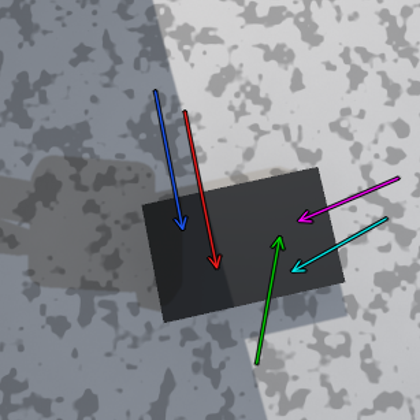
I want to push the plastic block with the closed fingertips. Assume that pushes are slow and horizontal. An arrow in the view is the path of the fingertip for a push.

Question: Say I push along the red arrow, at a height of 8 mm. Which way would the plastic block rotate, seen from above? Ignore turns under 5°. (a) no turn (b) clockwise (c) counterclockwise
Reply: c
